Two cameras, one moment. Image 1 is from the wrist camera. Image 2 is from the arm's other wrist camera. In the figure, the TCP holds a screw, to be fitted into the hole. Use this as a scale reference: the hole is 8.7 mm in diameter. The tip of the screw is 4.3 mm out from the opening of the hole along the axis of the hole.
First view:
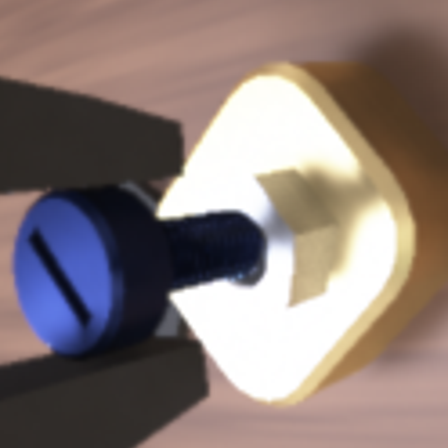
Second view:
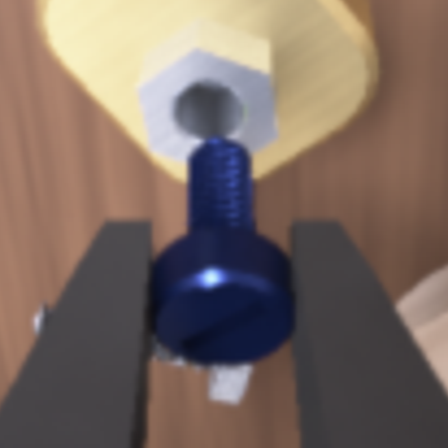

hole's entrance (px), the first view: [239, 250]
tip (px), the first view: [236, 242]
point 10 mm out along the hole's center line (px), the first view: [179, 267]
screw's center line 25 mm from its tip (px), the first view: [75, 274]
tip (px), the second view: [219, 160]
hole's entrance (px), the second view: [208, 113]
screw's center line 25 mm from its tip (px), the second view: [222, 313]
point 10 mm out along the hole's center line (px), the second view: [203, 158]
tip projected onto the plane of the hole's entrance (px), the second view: [221, 141]
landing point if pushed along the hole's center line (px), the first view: [261, 235]
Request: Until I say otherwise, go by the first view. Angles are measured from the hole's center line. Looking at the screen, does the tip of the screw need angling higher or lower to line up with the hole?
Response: Higher
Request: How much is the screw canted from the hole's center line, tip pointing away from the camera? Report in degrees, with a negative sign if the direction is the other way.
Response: +7
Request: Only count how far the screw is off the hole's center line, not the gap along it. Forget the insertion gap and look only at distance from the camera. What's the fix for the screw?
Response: Move it away from the camera.
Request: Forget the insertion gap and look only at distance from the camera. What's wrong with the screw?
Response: Too close to the camera.
